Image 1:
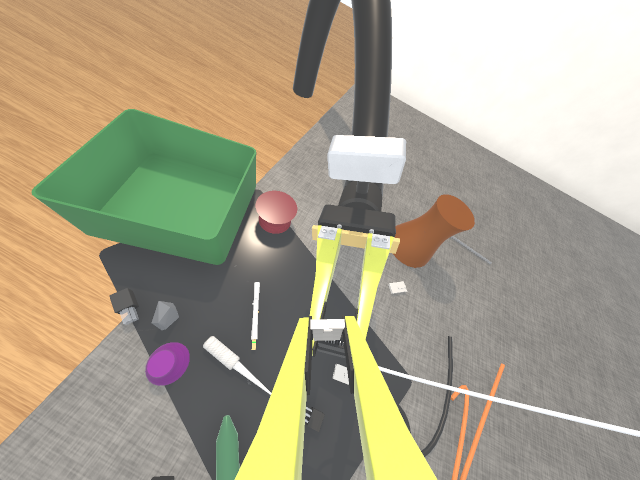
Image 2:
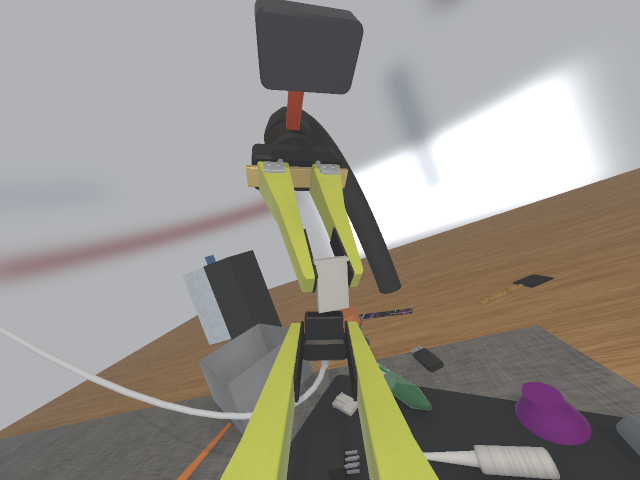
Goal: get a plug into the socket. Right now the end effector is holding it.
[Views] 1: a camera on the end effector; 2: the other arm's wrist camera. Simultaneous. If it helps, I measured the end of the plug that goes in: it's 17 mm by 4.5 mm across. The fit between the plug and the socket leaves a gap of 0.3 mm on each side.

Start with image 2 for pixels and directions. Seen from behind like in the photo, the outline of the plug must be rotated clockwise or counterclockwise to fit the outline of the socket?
clockwise

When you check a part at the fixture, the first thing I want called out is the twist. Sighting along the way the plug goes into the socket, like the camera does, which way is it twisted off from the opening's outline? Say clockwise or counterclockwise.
counterclockwise

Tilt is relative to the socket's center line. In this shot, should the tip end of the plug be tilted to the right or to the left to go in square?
It should be tilted to the left.

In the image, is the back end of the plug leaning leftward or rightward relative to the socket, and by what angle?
Leftward, 2°

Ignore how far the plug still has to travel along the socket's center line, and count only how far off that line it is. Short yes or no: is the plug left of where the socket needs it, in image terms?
No

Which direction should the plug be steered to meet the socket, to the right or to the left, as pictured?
It should be steered to the left.
